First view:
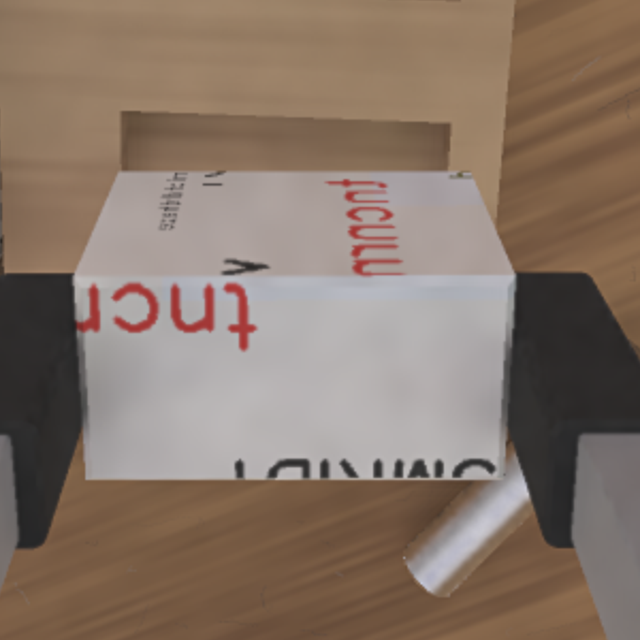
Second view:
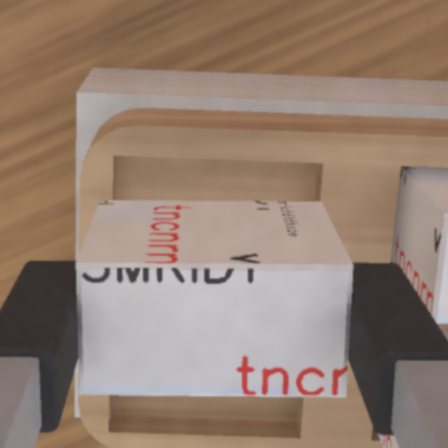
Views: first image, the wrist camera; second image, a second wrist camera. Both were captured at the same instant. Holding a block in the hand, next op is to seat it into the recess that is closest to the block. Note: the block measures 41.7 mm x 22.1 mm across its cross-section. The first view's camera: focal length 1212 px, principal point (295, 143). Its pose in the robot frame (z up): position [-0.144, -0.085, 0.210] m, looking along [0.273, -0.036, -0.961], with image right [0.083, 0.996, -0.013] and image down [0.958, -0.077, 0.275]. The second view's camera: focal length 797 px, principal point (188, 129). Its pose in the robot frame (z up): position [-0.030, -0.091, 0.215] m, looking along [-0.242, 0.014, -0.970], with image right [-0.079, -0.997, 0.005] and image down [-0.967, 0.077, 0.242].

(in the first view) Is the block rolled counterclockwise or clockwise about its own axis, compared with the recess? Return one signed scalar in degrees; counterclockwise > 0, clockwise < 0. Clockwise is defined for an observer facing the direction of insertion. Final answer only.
2
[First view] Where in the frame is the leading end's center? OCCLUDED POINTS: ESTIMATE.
(294, 255)
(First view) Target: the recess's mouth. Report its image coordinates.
(283, 205)
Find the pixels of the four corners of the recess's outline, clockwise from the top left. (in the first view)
(120, 110), (451, 122), (439, 295), (121, 283)
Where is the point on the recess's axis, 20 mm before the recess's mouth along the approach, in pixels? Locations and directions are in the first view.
(279, 257)
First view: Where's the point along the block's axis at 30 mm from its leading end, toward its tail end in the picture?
(294, 372)
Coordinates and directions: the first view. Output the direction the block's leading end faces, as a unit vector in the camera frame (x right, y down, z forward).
[0.00, -0.30, 0.95]
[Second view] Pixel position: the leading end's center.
(210, 254)
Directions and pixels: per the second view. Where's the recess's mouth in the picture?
(215, 215)
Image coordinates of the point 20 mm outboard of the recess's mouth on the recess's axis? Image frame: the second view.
(219, 251)
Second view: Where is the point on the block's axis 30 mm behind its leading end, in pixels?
(213, 326)
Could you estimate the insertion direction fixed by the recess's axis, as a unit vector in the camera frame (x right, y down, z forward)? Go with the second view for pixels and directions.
[0.00, -0.24, 0.97]
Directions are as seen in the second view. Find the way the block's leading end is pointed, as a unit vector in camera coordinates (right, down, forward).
[0.01, -0.22, 0.98]
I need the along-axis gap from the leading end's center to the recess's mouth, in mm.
20.4 mm
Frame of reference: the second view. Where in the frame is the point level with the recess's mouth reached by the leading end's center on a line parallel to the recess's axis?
(207, 217)
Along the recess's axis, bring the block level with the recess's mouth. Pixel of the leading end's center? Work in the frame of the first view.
(296, 201)
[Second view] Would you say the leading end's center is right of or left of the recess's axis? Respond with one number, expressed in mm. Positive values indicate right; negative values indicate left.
-1.9
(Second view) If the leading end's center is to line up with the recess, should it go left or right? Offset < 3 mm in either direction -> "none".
none
